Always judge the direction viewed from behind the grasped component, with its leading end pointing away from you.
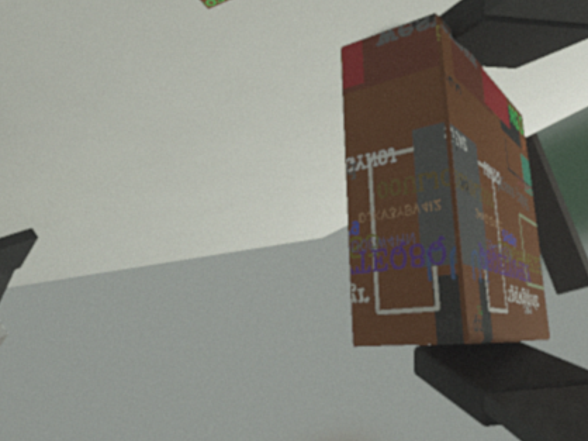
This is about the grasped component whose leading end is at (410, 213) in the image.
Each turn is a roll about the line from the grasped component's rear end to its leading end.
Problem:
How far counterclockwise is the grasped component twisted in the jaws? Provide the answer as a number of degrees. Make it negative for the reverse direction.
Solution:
-11
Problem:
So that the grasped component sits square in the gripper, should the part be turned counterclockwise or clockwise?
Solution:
counterclockwise
